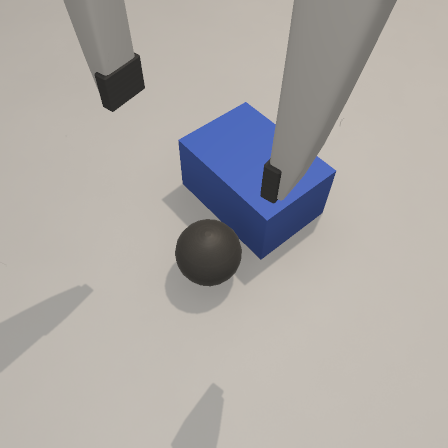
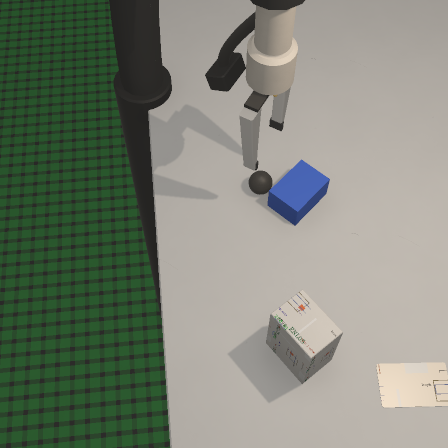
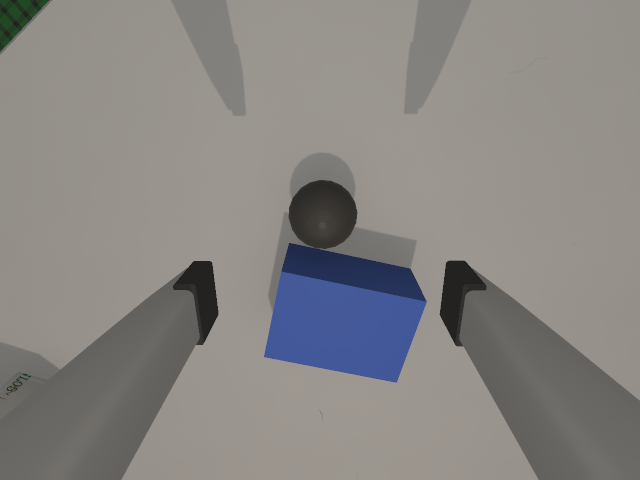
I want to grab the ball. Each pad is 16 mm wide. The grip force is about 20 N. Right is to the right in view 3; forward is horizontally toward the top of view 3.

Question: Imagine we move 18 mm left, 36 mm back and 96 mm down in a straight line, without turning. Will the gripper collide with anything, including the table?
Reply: Yes
